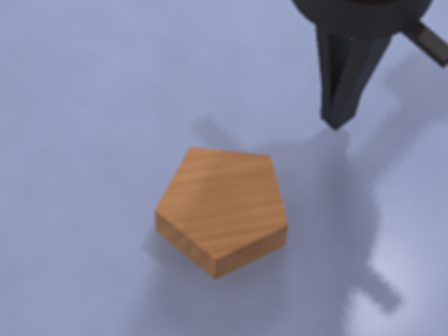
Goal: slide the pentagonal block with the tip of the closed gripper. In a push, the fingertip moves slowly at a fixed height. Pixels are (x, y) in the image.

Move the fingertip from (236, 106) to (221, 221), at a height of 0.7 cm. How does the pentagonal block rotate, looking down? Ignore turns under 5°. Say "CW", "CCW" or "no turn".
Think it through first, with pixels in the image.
In the image, it goes mostly down.
The center of mass is at (223, 209).
The push's line passes through the center of mass.
Pushing down, through the center of mass, slides it with almost no turn.
Answer: no turn
